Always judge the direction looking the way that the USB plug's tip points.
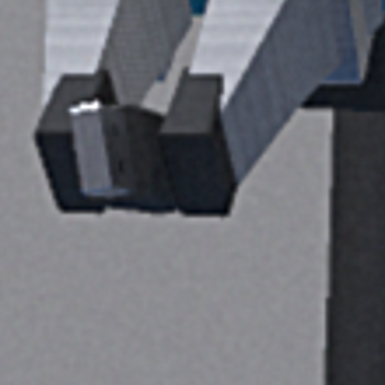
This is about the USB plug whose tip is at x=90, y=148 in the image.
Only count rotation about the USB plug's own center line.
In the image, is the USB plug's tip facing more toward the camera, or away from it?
toward
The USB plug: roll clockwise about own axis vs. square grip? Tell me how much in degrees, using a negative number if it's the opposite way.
12
